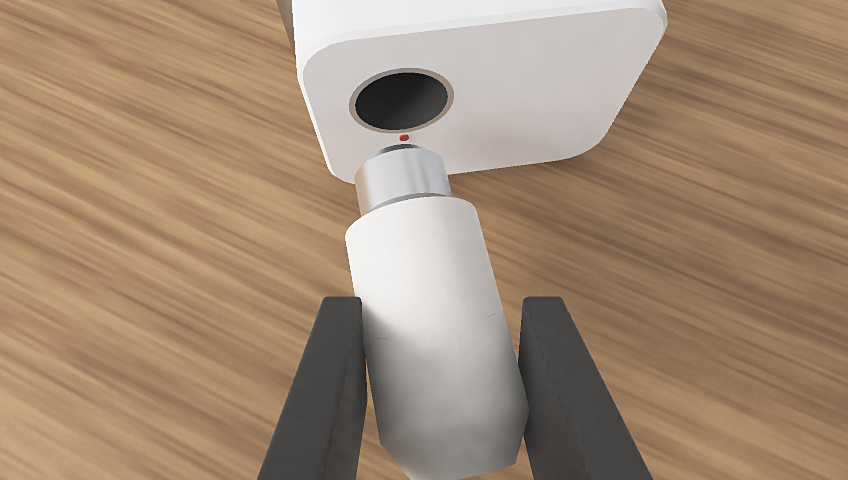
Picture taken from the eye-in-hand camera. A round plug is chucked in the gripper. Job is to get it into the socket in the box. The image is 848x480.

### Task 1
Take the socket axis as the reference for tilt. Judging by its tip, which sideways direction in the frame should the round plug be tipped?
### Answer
Right
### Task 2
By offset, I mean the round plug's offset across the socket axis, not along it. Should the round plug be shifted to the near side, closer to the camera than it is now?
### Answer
Yes
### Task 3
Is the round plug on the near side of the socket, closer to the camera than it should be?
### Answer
No
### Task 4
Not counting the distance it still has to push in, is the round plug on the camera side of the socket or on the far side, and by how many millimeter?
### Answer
On the far side, 5 mm.
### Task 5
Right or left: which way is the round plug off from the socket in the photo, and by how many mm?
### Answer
Left, 3 mm
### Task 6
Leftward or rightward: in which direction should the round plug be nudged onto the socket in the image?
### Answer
Rightward
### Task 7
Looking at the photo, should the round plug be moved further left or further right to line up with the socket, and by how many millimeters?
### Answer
Further right, 3 mm
